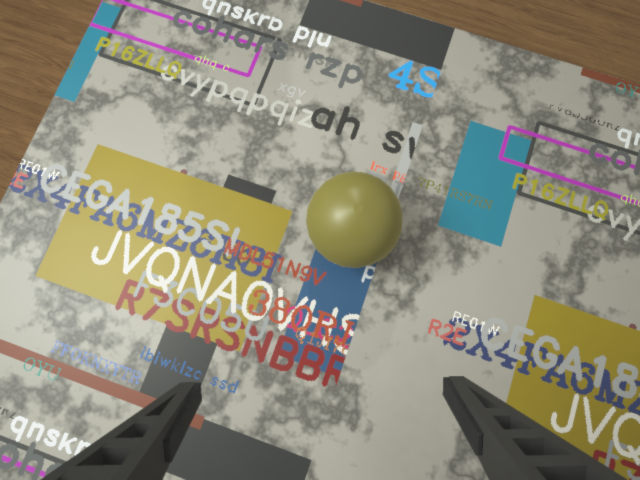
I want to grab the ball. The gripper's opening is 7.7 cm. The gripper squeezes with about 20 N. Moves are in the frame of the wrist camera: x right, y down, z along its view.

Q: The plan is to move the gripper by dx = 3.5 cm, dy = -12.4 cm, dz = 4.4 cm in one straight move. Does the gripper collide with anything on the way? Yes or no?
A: No

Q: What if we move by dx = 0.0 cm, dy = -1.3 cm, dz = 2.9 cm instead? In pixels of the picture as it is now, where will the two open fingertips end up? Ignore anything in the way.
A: (222, 330) and (421, 325)
